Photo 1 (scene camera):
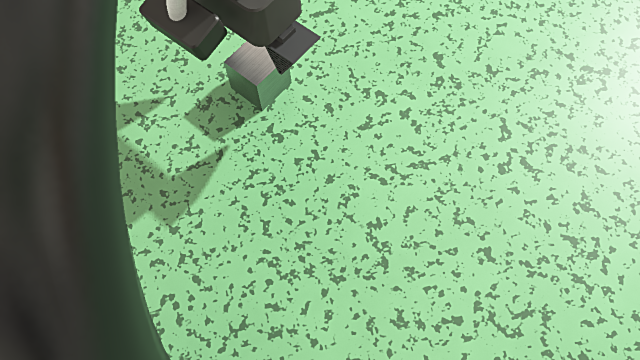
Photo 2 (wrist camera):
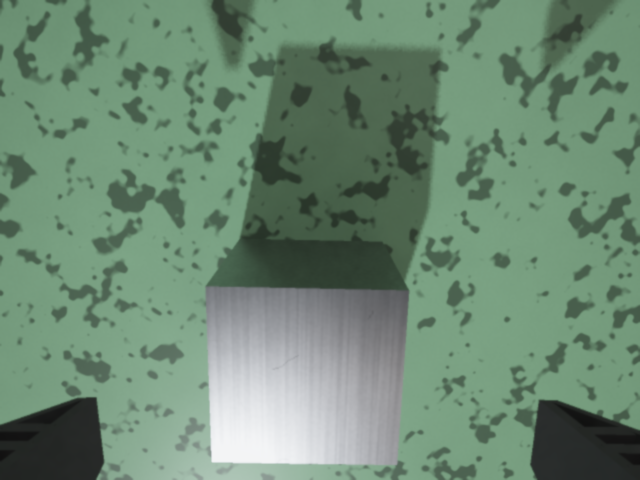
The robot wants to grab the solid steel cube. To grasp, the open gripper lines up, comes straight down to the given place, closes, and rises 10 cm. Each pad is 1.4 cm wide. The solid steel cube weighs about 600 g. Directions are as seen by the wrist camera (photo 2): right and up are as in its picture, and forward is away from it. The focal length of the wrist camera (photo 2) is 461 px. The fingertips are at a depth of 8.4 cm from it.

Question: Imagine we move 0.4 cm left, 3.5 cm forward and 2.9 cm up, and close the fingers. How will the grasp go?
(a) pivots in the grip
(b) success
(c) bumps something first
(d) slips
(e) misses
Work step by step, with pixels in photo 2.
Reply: Open fingertips: (151, 263) and (457, 265)
Their height above the table: 1.9 cm
Way in: clear.
The fingers overlap it by 2.3 cm from their tips.
Width at the pads: 4.2 cm
Once gripped, the pads press on it head-on.
Weight: about 600 g
Center of mass: (308, 337), 1.9 cm horizontally from the middle of where it's gripped
The pads can hold that.
Answer: b

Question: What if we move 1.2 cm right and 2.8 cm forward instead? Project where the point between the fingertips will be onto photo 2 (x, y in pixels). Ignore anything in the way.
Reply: (367, 383)

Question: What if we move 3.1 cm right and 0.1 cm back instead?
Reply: (492, 434)

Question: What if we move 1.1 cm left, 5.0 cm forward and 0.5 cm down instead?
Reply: (282, 376)

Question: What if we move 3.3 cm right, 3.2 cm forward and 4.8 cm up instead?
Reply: (448, 188)

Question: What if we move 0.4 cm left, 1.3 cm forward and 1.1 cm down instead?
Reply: (301, 457)

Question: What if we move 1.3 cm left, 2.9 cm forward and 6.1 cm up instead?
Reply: (267, 134)
